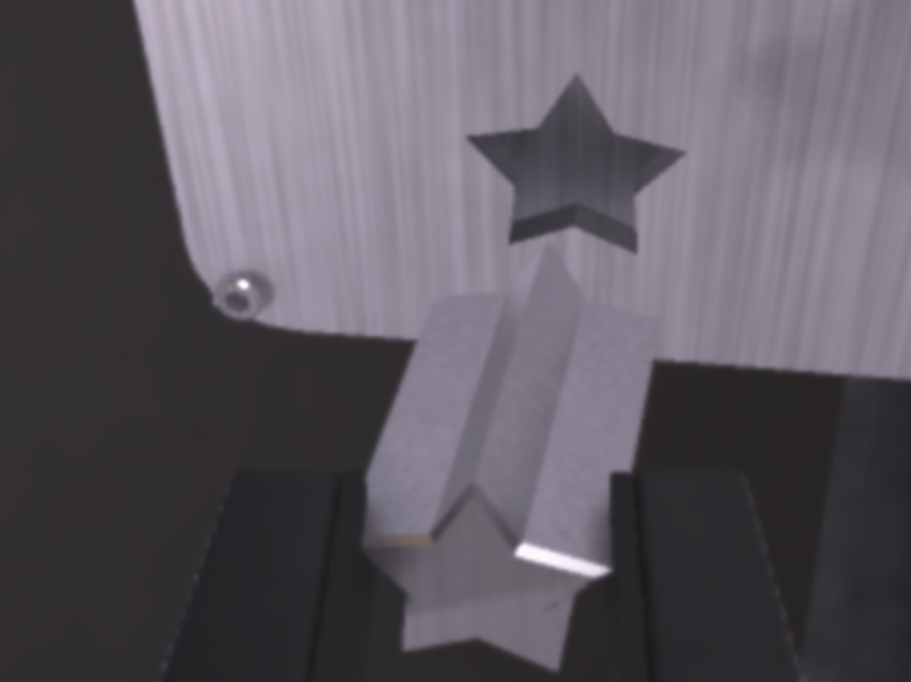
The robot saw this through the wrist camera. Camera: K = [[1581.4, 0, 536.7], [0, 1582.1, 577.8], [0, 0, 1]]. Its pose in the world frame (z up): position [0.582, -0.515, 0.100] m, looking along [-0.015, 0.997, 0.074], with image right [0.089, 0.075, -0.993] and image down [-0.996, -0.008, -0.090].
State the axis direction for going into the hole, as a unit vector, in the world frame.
[0.76, 0.65, 0.00]

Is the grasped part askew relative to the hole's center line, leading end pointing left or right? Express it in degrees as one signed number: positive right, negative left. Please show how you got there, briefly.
Leading end at (547, 334)
30 mm back along its center line: (484, 559)
If it were straight, that would be at (504, 585)
The difference has a component of 24.4 px left
At about 12.67 px/mm, that's 24.4 / 12.67 = 1.9 mm
Its tail end leans asin(1.9 / 30) = 4° that way, so its leading end points right
=> 4

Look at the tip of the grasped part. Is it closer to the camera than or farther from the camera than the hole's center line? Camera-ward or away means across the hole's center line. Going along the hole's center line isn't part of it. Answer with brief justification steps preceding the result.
Leading end at (547, 334), hole at (574, 174)
Gap along the axis ≈ 26.7 mm
Pushed straight in, it lands at (576, 161)
Its miss has a component of 13.9 px closer to the camera
Scale that way ≈ 8.14 px/mm
Offset = 13.9 / 8.14 = 1.7 mm
=> Closer

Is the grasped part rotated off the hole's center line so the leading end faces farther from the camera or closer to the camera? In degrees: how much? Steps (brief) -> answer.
If it were straight, the grasped part would be seen about 42° from end-on
It's seen about 37° from end-on
Its tail end leans 42 - 37 = 5° closer to the camera, so its leading end points farther from the camera
=> 5° farther

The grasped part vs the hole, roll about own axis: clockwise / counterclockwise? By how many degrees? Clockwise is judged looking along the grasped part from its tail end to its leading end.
1° counterclockwise

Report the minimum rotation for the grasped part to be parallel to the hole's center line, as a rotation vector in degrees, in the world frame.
[2, -2, -5]
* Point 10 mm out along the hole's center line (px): (564, 235)
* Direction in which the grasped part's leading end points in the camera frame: [0.17, -0.69, 0.70]
